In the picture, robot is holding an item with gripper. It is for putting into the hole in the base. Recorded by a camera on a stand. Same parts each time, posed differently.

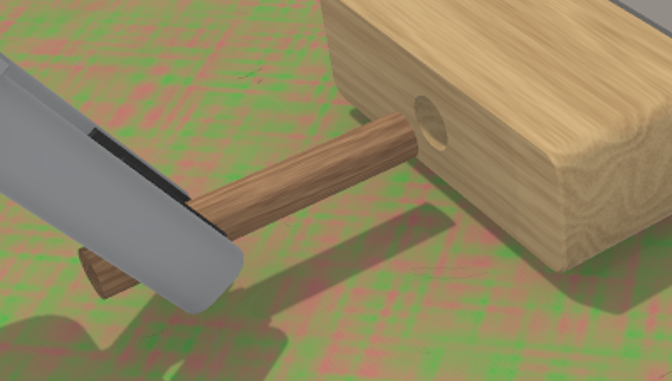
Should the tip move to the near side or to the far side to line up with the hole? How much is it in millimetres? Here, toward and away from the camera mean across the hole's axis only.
0.0 mm
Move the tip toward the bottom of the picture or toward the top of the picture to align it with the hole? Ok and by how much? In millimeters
0.0 mm
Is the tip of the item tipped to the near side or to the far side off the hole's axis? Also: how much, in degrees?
0 deg
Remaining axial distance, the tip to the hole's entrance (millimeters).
8.9 mm

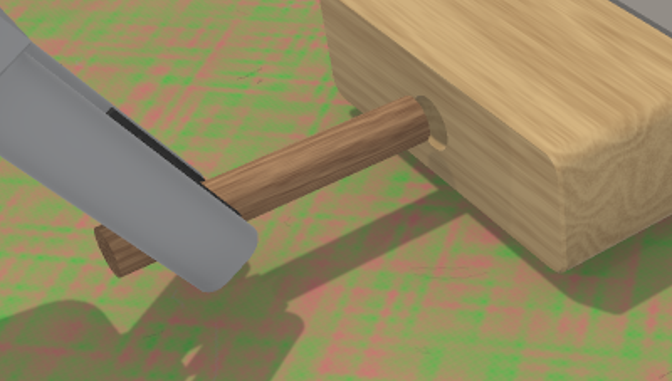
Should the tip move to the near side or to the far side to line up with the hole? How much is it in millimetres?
Near side, 1.7 mm
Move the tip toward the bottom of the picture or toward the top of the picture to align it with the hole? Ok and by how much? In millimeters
Down, 2.8 mm
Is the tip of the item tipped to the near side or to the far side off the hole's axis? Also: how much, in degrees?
0 deg
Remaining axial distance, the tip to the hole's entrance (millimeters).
2.9 mm

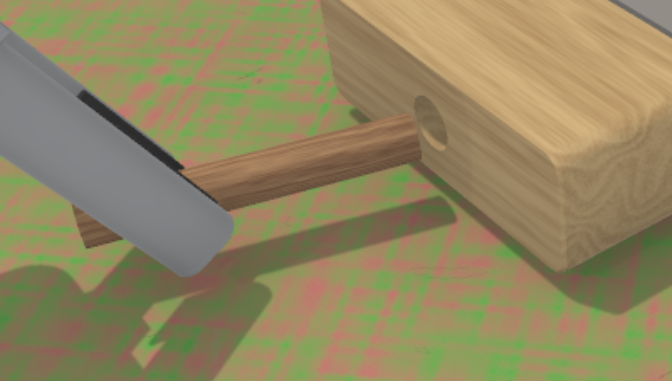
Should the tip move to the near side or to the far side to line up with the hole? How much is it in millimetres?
Near side, 1.2 mm
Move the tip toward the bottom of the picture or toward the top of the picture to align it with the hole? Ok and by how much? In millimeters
Up, 1.5 mm
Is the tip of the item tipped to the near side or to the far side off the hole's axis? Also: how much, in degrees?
Near side, 13 deg
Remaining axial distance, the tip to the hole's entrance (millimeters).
6.0 mm

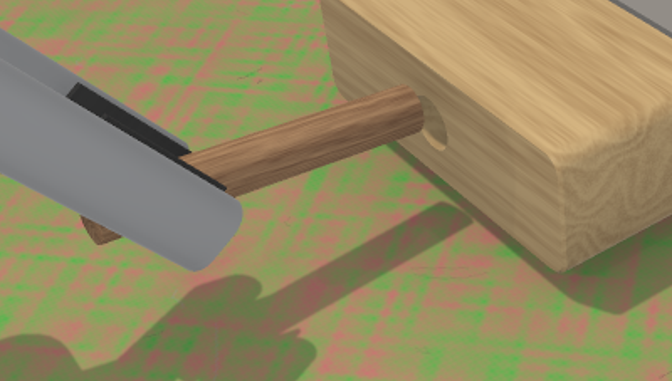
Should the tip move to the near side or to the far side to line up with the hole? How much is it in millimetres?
Far side, 4.7 mm
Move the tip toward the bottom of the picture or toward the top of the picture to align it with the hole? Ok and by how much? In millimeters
Down, 6.1 mm
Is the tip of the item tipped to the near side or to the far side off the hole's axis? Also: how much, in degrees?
Far side, 6 deg
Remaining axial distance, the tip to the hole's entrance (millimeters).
6.2 mm

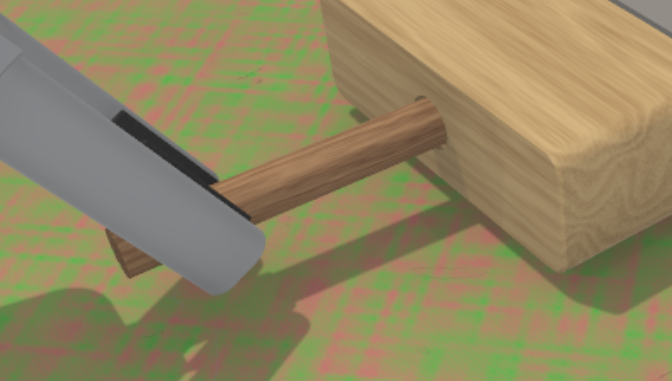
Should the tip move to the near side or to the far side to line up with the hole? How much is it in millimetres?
Far side, 4.0 mm
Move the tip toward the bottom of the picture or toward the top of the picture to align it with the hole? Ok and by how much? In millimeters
Down, 0.1 mm
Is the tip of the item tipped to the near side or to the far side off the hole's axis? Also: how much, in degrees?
Near side, 4 deg
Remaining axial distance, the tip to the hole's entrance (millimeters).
0.7 mm
